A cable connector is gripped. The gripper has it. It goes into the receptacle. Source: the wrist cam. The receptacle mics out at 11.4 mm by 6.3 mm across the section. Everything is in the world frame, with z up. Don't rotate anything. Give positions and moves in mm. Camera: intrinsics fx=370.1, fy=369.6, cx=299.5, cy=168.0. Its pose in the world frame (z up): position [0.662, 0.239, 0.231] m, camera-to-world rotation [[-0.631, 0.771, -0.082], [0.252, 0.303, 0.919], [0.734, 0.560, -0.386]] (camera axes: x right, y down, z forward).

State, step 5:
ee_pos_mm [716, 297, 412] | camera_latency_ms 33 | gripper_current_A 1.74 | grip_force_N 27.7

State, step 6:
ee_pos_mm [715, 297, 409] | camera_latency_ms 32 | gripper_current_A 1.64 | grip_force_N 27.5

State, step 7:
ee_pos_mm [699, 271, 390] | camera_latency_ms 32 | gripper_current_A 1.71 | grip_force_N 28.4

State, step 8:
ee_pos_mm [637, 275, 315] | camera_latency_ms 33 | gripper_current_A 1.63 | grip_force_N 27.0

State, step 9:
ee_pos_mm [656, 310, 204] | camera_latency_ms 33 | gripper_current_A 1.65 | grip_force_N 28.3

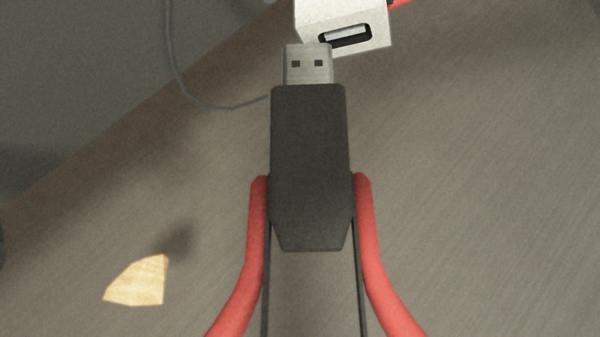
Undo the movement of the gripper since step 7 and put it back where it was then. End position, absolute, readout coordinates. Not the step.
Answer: [699, 271, 390]
